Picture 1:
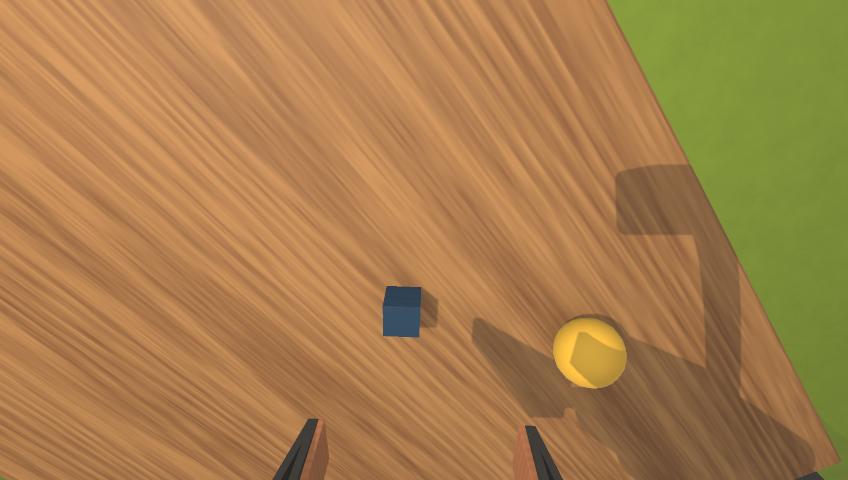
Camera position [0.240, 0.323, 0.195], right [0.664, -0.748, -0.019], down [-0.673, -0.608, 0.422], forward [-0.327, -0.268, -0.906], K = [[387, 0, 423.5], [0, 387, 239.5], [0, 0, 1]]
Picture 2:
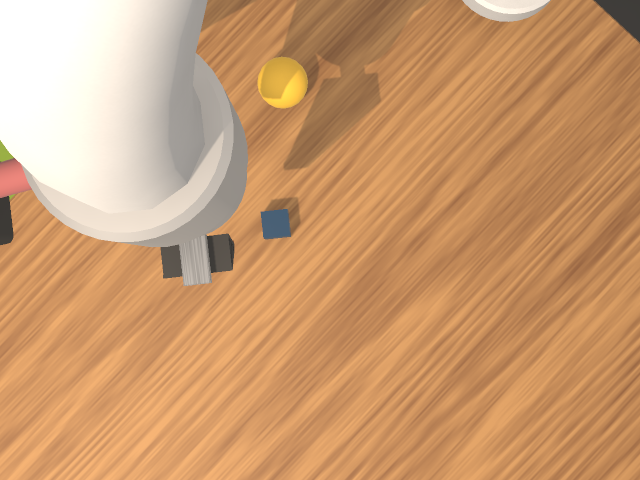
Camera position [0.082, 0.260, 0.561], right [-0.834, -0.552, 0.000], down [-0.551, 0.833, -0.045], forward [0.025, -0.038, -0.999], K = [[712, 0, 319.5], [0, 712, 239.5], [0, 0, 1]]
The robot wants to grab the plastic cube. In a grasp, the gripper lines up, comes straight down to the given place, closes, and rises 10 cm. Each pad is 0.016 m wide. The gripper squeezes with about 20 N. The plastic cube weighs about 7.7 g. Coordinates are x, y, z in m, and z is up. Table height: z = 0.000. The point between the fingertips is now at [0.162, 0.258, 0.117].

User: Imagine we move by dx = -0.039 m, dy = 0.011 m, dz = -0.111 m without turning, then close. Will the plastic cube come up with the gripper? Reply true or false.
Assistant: false

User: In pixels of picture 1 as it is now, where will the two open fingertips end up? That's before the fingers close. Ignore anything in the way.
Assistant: [319, 294] and [414, 297]

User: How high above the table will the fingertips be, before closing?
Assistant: 0.006 m

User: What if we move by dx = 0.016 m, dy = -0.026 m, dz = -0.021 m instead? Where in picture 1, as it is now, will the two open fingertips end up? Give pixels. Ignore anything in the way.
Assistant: [429, 396] and [588, 401]

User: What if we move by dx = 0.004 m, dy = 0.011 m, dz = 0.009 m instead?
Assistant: [295, 442] and [504, 449]

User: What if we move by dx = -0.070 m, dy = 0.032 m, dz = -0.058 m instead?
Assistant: [214, 372] and [332, 376]

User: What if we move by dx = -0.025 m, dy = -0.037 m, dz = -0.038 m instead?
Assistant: [386, 429] and [514, 434]

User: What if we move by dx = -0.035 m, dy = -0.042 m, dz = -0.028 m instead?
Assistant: [378, 467] and [509, 472]

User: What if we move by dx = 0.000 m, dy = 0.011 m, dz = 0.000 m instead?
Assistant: [295, 420] and [487, 426]

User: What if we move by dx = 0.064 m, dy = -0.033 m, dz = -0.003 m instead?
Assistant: [566, 367] and [770, 373]
